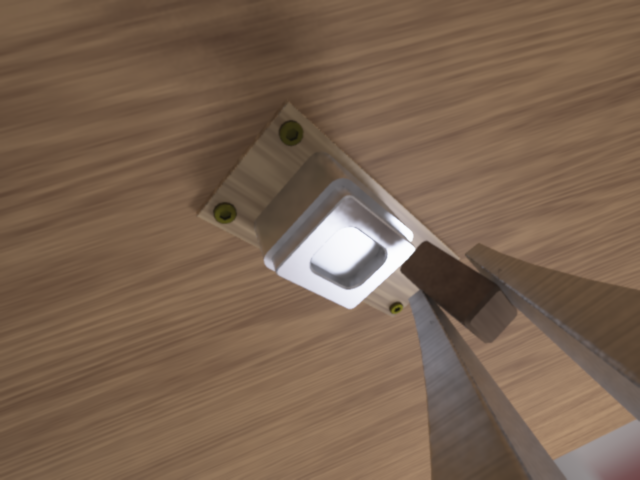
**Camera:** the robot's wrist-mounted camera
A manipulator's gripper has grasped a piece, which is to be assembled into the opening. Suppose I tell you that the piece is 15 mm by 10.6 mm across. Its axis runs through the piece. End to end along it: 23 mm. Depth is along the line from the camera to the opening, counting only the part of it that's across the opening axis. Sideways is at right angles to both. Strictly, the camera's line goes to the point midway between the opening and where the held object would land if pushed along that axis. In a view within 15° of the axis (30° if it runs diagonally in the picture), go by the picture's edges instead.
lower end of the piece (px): x=422, y=265
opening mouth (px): x=350, y=260
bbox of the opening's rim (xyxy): [304, 222, 392, 292]
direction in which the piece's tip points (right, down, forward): [-0.42, -0.42, 0.80]
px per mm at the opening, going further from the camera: 2.5
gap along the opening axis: 8 mm
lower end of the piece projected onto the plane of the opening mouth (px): x=407, y=247
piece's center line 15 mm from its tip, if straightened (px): x=457, y=307
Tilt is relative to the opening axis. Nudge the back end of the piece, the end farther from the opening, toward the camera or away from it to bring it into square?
Away from it
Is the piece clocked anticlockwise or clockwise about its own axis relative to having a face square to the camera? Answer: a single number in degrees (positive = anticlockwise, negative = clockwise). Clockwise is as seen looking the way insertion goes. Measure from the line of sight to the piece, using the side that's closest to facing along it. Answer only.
-6.0
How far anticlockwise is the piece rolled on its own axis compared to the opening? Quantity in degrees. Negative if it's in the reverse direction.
-5.1
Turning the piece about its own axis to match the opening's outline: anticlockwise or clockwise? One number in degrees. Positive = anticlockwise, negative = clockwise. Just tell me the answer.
5.1
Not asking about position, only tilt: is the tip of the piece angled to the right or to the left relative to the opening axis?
left
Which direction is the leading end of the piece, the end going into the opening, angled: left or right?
left
